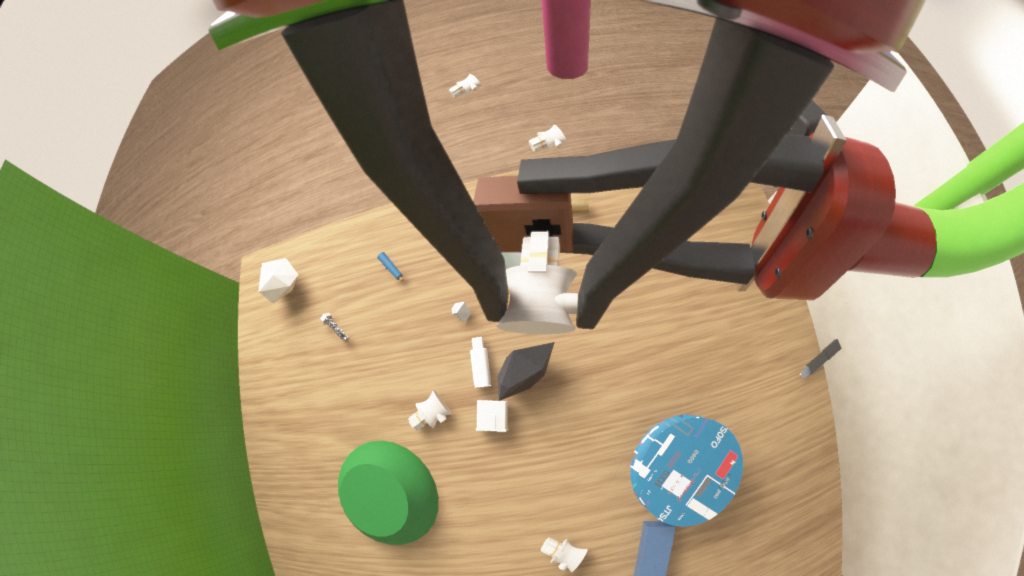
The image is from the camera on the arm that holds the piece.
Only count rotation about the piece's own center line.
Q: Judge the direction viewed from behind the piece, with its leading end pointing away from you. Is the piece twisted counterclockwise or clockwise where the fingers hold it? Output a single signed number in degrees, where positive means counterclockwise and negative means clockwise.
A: +8
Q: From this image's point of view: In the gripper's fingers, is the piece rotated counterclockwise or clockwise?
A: counterclockwise
